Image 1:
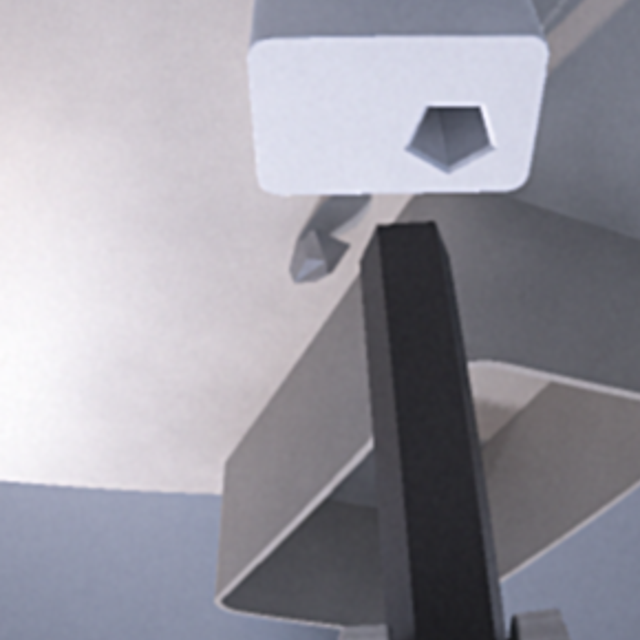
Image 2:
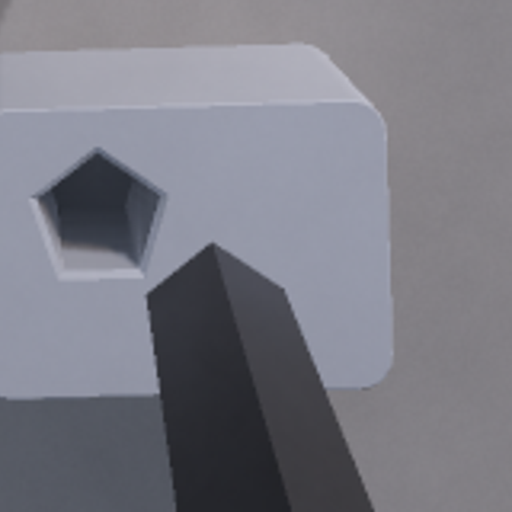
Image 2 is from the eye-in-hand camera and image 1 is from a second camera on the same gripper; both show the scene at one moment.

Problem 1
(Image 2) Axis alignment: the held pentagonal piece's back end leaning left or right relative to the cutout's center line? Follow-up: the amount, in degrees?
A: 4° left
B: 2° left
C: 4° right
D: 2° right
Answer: B
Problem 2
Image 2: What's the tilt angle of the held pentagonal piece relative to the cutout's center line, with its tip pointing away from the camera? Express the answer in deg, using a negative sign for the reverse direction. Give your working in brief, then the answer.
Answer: If it were straight, the held pentagonal piece would be seen about 23° from end-on
It's seen about 21° from end-on
Its back end leans 23 - 21 = 2° toward the camera, so its tip points away from the camera
Answer: +2
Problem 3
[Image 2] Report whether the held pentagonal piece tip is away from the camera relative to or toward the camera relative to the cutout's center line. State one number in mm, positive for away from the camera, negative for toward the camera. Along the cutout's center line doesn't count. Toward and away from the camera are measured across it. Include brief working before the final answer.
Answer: Image 2: tip at x=216, y=314, cutout at x=99, y=219
Image 1: tip at x=404, y=249, cutout at x=452, y=137
Let g be the gap along the axis, d the offset away from image 2's camera, and s the offset to the right in image 2
s ≈ 11.9 mm
In image 2 it looks 12.9 mm out along the axis: 0.32 g + 0.94 d - 0.08 s = 12.9
In image 1 it looks 18.5 mm out along the axis: 0.65 g - 0.76 d = 18.5
Solving: g = 32.7 mm, d = 3.6 mm
Answer: +3.6
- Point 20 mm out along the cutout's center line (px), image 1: x=463, y=203
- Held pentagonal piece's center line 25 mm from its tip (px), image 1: x=419, y=362
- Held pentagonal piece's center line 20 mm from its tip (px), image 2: x=234, y=383
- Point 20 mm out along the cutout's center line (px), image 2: x=107, y=270
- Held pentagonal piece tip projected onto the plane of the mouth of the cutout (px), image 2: x=186, y=224
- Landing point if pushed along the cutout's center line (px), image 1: x=393, y=134
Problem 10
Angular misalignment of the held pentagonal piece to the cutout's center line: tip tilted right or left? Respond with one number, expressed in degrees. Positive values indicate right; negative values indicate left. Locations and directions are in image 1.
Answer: -2
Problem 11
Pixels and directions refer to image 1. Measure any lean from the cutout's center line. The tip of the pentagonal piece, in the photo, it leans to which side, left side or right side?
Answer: left
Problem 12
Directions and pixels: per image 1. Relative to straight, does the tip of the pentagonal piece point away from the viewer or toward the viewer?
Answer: toward
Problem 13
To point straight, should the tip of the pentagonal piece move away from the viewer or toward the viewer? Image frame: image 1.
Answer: away
